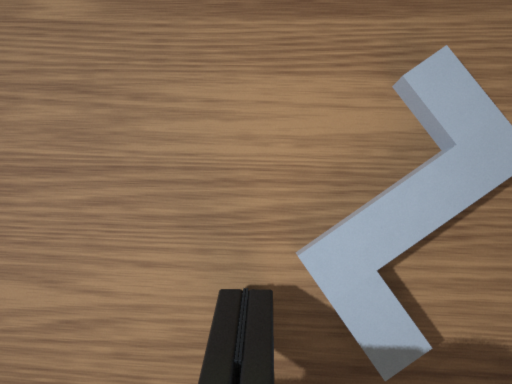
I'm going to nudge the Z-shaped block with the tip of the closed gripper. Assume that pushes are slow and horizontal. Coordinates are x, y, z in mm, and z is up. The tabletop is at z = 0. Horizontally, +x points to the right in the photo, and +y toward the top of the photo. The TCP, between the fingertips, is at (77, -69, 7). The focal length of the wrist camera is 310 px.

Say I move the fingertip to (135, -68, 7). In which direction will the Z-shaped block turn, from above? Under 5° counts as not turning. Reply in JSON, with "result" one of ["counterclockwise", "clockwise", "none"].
{"result": "counterclockwise"}
